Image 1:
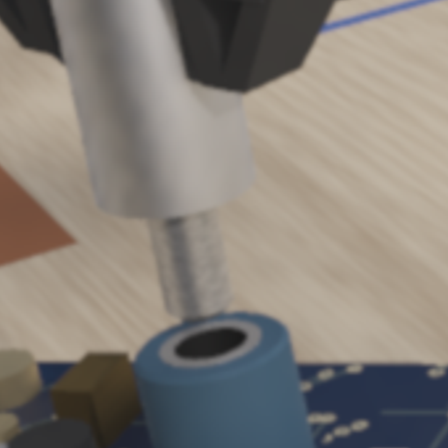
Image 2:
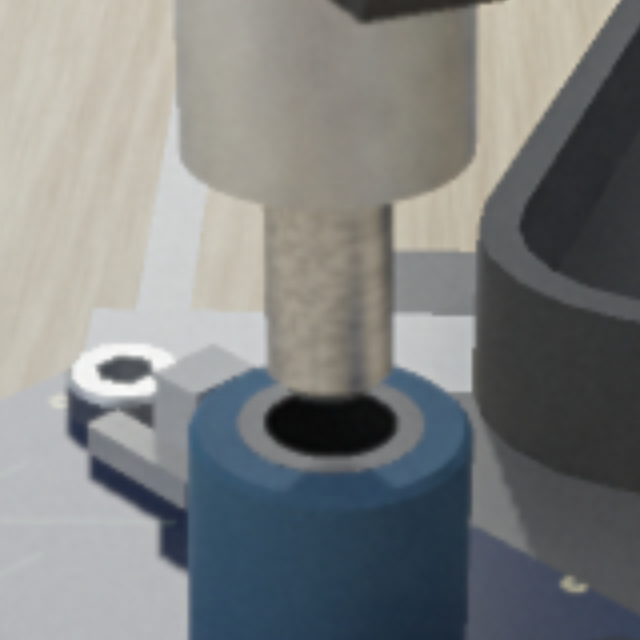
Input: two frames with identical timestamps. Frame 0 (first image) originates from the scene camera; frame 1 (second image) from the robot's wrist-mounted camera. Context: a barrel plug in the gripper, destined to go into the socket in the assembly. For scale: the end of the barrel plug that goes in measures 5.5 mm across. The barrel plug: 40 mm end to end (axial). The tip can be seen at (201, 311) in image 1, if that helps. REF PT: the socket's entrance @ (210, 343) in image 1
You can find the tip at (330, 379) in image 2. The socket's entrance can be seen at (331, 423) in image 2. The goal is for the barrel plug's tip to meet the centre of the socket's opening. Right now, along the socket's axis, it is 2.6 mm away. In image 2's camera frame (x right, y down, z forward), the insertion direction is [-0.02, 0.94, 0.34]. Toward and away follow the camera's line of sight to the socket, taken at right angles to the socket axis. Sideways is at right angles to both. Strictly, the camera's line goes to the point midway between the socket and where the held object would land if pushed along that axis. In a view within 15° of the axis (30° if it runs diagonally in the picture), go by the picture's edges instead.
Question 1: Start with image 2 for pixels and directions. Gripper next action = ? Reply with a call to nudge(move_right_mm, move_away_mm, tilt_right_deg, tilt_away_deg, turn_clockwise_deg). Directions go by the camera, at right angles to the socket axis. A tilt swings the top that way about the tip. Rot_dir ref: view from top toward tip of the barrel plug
nudge(0.1, 0.8, 1, -1, 0)
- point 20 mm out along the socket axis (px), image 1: (157, 115)
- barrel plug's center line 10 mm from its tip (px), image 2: (328, 167)
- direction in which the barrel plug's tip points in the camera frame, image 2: [0.00, 0.94, 0.33]
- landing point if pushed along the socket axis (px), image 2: (329, 432)
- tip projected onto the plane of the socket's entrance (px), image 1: (208, 340)
